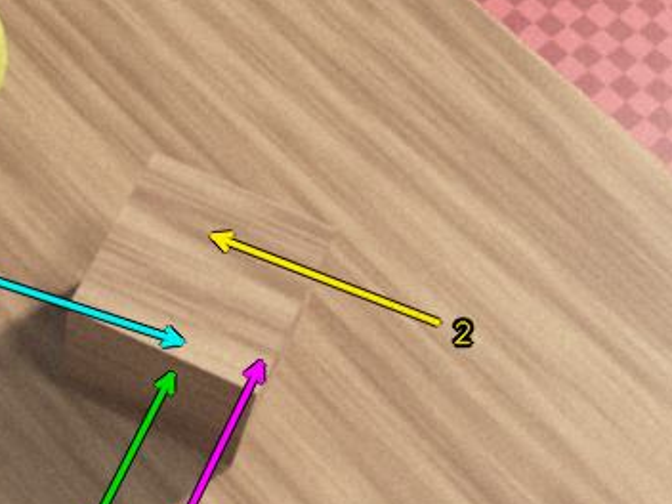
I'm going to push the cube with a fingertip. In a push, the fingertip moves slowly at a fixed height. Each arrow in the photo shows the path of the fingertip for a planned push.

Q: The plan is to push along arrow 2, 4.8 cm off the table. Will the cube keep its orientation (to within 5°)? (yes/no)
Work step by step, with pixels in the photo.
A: The push goes from (437, 322) to (214, 236).
In the photo, it goes mostly left.
The center of mass is at (193, 313). Projected to the push's height, it's at (202, 276).
The push's line passes above the center of mass.
Pushing left, above the center of mass, turns it counterclockwise.
Answer: no
